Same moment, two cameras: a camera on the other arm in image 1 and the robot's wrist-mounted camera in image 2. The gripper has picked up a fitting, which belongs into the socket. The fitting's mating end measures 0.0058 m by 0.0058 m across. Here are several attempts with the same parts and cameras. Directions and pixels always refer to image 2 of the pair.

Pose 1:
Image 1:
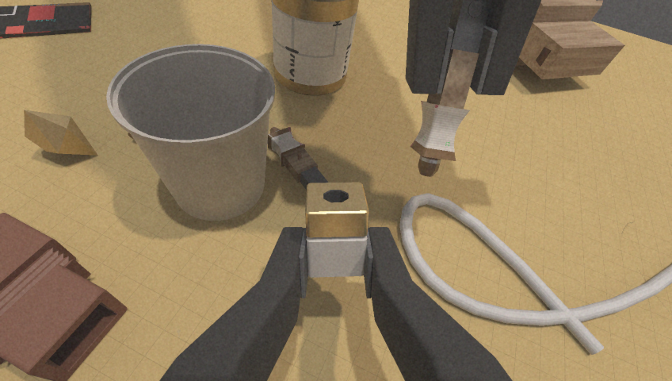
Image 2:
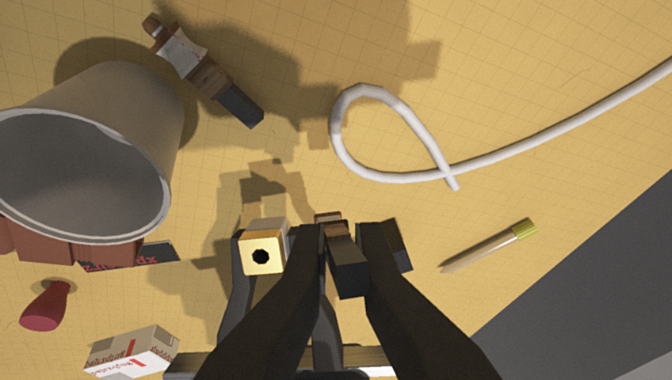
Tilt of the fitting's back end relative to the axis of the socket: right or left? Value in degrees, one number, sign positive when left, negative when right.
-5

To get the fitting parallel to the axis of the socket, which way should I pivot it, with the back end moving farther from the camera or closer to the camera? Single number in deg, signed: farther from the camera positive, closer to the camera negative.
12

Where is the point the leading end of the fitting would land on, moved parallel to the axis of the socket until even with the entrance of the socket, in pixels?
[327, 225]

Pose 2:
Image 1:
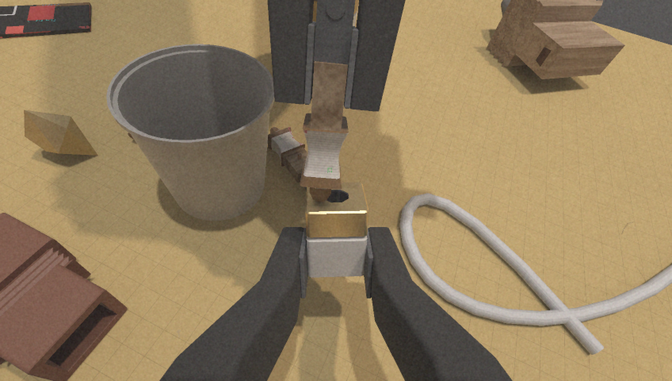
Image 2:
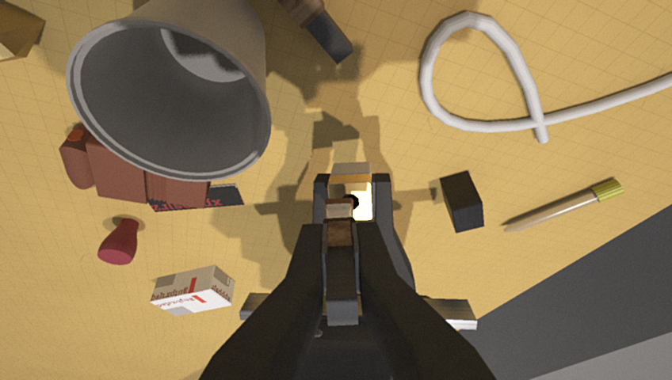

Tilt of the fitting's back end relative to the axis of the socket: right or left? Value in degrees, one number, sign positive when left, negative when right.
-5

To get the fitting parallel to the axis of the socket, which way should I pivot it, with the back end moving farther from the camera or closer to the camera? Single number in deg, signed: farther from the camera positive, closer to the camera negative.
1

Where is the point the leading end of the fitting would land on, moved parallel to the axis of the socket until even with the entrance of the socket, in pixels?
[339, 206]

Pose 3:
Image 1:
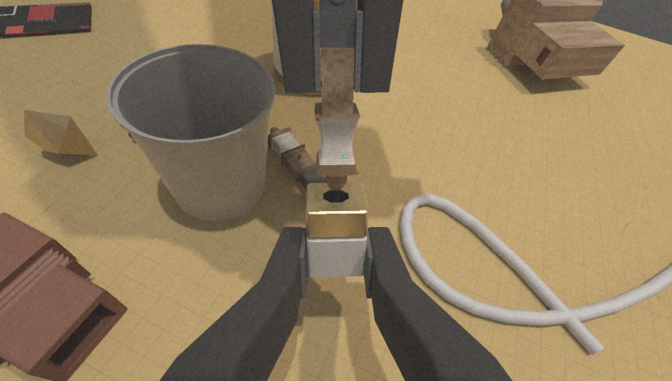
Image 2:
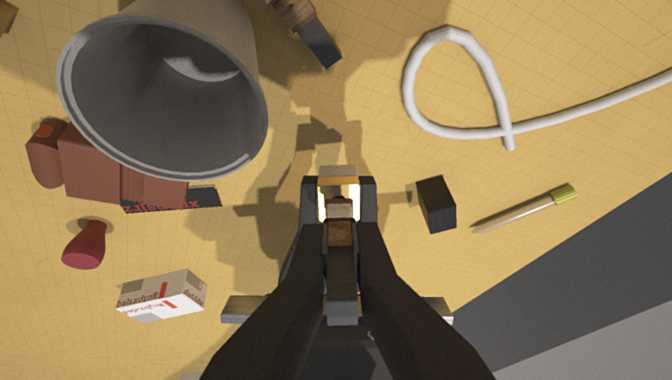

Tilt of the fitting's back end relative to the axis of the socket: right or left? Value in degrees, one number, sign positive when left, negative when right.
0

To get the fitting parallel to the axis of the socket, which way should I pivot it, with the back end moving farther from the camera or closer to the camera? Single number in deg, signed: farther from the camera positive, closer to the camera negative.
0

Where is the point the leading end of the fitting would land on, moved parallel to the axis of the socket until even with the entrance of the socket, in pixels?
[338, 203]

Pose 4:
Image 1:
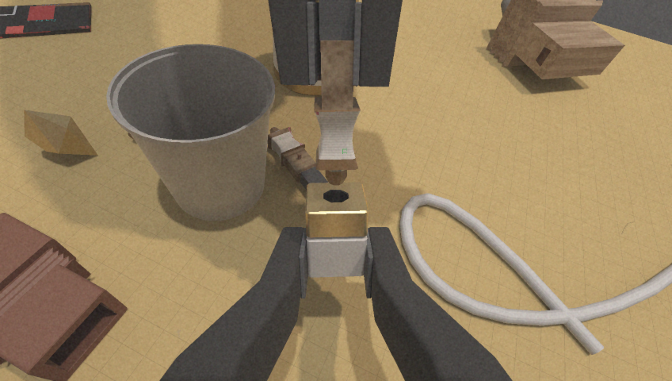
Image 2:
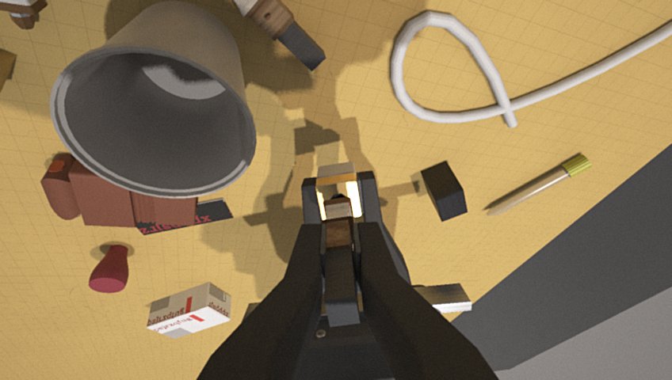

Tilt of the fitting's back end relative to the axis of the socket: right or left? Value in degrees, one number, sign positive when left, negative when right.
0

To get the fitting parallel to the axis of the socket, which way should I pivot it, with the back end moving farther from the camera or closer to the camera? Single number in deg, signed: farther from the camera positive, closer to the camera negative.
0

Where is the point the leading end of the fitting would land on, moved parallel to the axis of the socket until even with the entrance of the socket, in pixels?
[339, 201]

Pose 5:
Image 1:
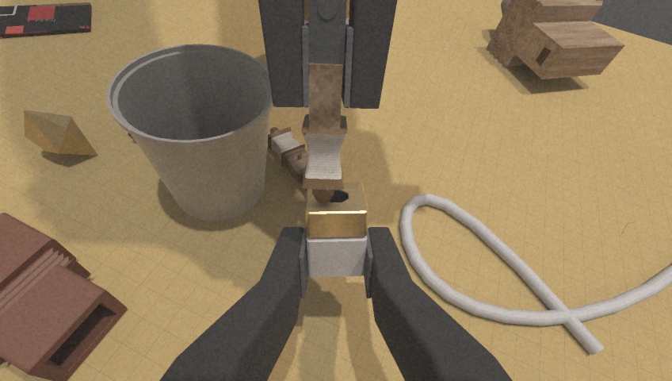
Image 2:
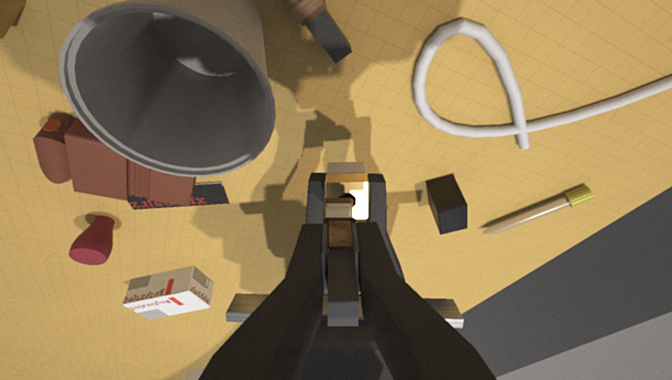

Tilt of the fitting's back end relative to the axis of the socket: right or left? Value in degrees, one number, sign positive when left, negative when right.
-2

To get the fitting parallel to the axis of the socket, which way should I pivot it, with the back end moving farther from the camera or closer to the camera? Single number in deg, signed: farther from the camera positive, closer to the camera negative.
-1

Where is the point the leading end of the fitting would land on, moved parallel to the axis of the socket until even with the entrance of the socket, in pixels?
[337, 205]
